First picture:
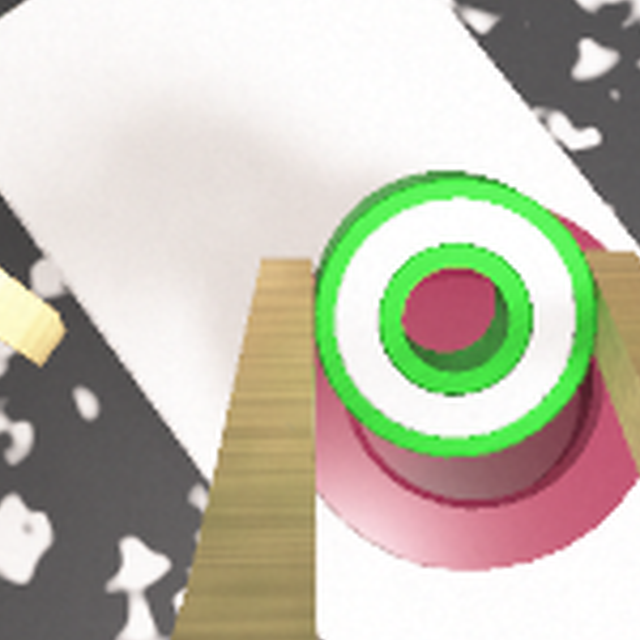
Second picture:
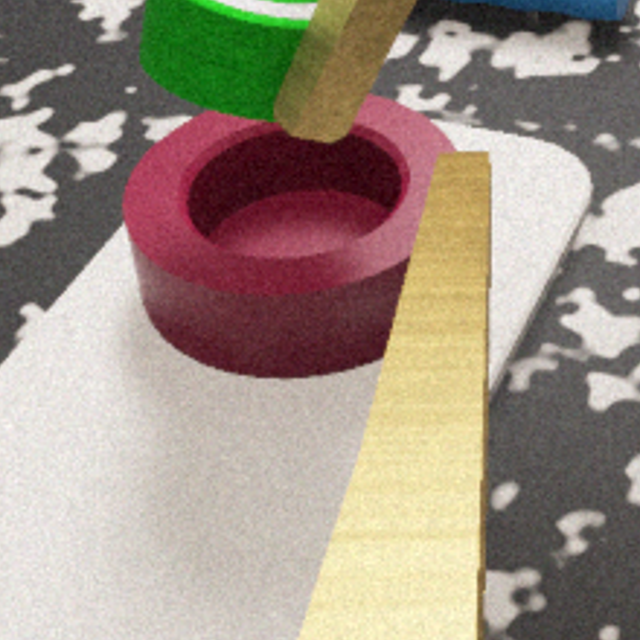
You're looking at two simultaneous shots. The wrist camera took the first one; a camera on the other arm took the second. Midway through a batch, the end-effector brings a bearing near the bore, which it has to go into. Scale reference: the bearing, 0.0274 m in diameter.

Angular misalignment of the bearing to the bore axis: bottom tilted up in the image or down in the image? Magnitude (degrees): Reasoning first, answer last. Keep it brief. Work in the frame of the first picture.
Bottom at [445, 302]
10 mm back along its center line: [453, 316]
If it were straight, that would be at [452, 284]
The difference has a component of 31.7 px down in the image
At about 10.09 px/mm, that's 31.7 / 10.09 = 3.1 mm
Its tail end leans asin(3.1 / 10) = 18° that way, so its bottom points up in the image
Answer: Up, 18 degrees
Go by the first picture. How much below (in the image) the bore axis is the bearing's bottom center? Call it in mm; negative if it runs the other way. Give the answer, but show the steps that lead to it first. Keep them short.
Bottom at [445, 302], bore at [472, 377]
Gap along the axis ≈ 22.1 mm
Pushed straight in, it lands at [432, 335]
Its miss has a component of 41.8 px up in the image
Scale that way ≈ 8.48 px/mm
Offset = 41.8 / 8.48 = 4.9 mm
Answer: -4.9
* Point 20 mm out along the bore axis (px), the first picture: [489, 352]
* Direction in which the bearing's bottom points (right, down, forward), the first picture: [0.02, -0.15, 0.99]
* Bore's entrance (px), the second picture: [293, 183]
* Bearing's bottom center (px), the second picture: [254, 70]
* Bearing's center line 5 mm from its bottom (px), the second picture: [261, 32]
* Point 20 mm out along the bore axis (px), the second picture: [275, 54]
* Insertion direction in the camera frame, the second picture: [0.04, 0.79, 0.62]
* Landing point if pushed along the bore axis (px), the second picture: [276, 214]
